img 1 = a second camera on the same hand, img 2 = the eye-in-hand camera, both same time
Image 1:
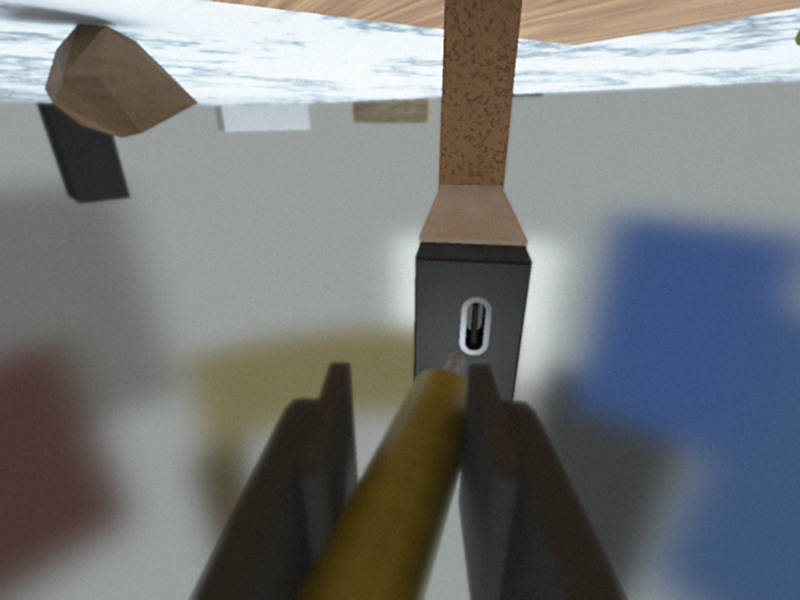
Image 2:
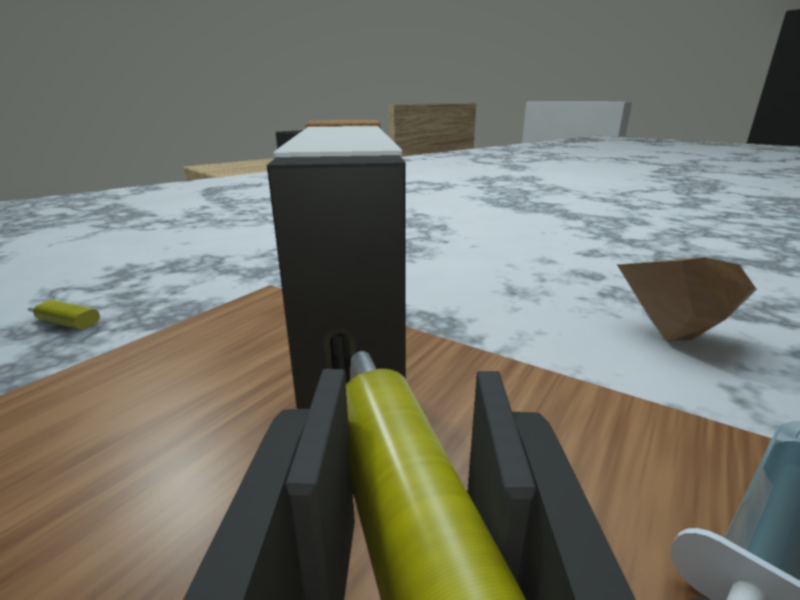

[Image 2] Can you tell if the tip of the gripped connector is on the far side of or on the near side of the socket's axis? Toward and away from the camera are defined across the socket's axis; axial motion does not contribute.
near side
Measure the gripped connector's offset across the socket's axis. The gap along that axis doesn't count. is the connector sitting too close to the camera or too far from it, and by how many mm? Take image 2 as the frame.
too close to the camera, 3.0 mm
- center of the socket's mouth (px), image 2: (340,358)
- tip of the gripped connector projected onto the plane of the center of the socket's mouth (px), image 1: (456,341)
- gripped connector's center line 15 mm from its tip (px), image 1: (424,453)
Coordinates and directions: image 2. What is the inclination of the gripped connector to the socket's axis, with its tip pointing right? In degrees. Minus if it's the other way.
-11
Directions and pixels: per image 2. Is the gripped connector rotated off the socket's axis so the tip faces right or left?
left
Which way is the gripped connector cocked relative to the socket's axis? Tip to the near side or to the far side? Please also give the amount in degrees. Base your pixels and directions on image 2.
1° to the far side
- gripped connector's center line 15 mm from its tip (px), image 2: (392,463)
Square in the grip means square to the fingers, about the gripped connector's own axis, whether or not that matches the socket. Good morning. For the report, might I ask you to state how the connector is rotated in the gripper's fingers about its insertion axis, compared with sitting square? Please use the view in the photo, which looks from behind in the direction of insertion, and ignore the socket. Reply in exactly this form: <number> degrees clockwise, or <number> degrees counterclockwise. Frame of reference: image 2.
3 degrees clockwise
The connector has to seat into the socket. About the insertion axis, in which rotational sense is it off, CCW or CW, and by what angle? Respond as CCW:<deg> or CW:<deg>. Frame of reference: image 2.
CW:3
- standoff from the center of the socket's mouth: 9.9 mm
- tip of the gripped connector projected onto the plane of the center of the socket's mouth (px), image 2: (358,340)
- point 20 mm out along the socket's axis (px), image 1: (477,409)
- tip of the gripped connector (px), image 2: (359,379)
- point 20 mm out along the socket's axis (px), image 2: (338,456)
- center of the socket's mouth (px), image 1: (475,327)
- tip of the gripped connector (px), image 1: (455,377)
